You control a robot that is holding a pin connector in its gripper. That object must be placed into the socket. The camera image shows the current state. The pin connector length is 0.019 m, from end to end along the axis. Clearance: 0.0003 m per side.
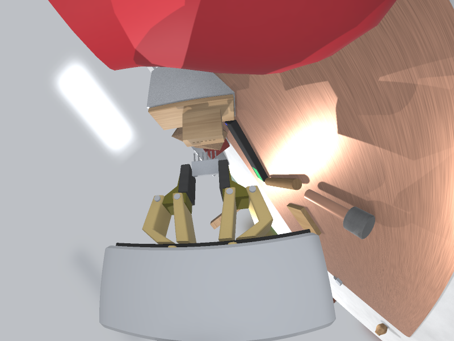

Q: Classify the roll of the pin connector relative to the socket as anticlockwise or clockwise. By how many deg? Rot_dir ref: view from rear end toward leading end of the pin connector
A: 0 deg
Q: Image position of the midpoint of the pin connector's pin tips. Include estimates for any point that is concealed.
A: [204, 152]
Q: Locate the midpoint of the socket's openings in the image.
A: [204, 141]
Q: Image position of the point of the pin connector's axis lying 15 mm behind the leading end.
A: [205, 169]
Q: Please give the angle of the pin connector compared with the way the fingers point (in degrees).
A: 25 deg
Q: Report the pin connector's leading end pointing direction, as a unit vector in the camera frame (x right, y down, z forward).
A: [-0.10, -0.97, 0.22]
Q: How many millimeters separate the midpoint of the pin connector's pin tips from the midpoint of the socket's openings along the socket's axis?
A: 10 mm
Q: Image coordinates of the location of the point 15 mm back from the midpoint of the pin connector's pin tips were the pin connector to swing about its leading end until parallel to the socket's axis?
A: [205, 169]
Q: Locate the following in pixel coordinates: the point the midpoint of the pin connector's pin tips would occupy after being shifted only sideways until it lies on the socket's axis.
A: [204, 152]
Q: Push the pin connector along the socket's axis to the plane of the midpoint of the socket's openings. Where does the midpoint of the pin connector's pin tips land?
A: [203, 141]
